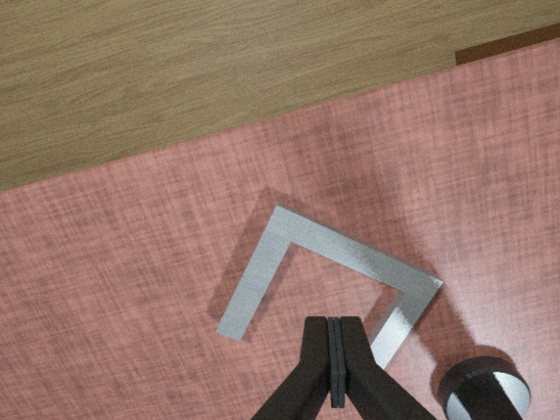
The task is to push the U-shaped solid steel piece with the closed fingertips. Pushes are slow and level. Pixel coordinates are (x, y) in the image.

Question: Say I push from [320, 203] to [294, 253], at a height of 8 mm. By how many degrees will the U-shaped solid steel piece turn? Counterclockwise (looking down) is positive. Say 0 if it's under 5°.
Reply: 19
